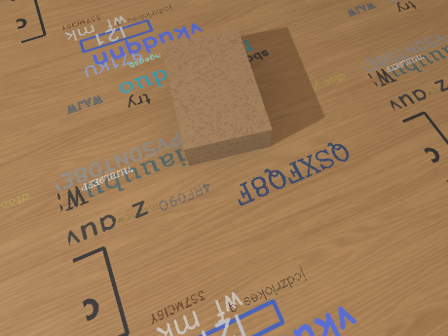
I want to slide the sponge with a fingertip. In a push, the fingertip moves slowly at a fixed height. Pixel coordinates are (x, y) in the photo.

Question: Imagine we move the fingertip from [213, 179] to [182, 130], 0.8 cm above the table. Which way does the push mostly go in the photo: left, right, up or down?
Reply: up

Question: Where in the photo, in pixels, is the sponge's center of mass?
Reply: [214, 94]

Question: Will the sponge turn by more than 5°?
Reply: Yes.
